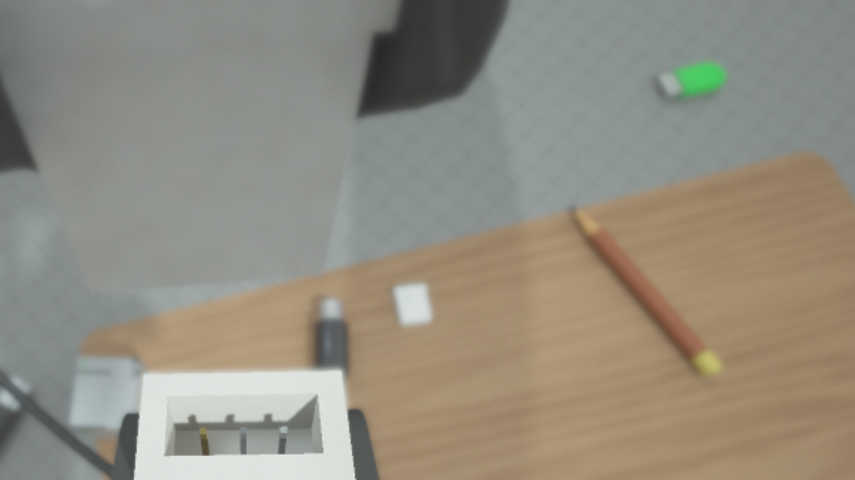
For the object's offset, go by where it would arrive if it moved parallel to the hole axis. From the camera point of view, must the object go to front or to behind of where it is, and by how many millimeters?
To front, 1 mm
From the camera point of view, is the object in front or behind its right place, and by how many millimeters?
Behind, 1 mm
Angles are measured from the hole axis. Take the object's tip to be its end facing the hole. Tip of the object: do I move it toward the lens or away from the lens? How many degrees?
Toward the lens, 7°
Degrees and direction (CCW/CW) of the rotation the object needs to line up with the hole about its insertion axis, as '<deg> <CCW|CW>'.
4 CW
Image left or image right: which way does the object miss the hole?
Image left
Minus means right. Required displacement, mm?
-2 mm
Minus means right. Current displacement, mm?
2 mm
